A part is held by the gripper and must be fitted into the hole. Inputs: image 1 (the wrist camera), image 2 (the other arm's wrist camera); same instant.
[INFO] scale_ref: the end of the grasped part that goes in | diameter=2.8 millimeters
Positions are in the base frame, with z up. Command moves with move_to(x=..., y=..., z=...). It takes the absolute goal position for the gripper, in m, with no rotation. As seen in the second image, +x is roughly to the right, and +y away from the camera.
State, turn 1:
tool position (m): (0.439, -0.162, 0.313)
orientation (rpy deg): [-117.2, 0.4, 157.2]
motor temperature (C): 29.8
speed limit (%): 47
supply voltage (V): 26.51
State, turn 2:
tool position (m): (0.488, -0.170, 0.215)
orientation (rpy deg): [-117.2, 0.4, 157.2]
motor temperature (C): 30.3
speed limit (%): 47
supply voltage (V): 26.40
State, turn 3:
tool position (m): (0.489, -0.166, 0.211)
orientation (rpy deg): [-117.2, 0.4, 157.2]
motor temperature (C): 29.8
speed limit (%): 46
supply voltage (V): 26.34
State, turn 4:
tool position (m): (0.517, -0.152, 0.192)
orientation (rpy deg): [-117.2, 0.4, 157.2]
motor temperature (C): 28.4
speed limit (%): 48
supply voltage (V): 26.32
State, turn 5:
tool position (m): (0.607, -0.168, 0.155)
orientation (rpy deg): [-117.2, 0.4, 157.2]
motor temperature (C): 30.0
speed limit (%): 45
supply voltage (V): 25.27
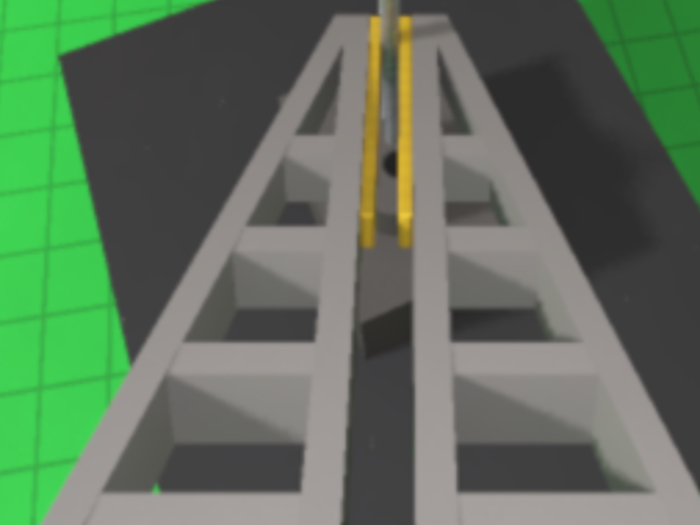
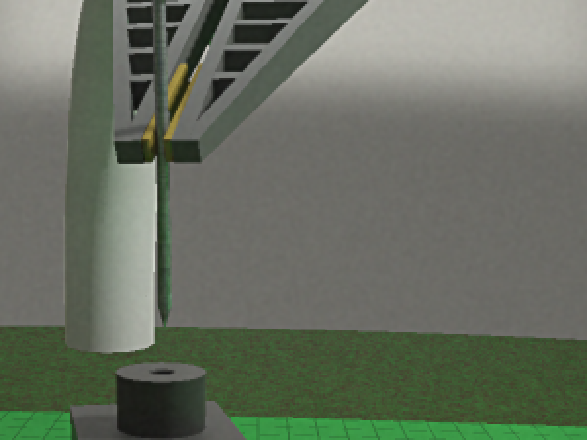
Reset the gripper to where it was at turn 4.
move_to(x=0.517, y=-0.152, z=0.192)
